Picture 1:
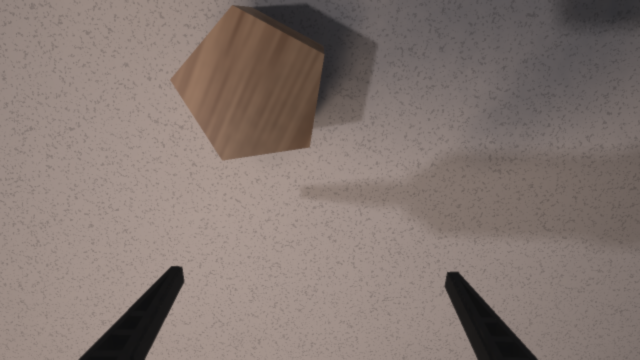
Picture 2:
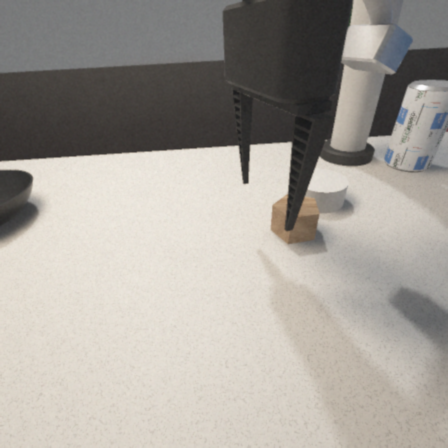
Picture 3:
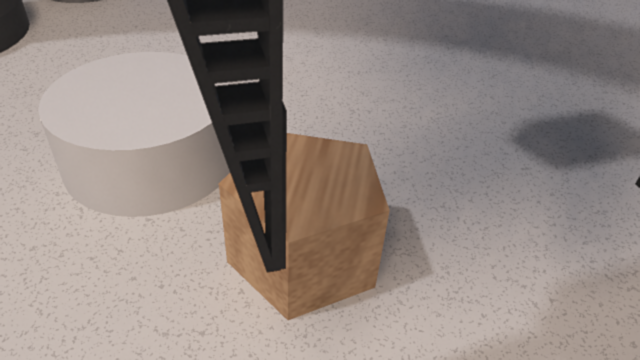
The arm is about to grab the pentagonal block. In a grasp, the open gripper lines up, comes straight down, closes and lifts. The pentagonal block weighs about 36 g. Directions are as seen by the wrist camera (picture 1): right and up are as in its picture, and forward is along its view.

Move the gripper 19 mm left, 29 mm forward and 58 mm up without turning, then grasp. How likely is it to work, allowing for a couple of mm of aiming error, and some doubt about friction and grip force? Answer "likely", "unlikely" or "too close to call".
likely

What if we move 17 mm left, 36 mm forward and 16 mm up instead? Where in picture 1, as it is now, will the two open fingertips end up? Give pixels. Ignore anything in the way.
(172, 212) and (375, 216)

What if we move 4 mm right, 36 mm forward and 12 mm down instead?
(224, 282) and (426, 286)

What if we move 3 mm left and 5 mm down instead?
(174, 288) and (436, 293)

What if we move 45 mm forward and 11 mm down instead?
(220, 274) and (412, 277)

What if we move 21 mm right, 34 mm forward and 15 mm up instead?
(264, 215) and (468, 220)

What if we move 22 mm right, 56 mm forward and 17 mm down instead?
(275, 282) and (454, 285)

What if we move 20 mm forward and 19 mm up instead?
(203, 208) and (427, 213)
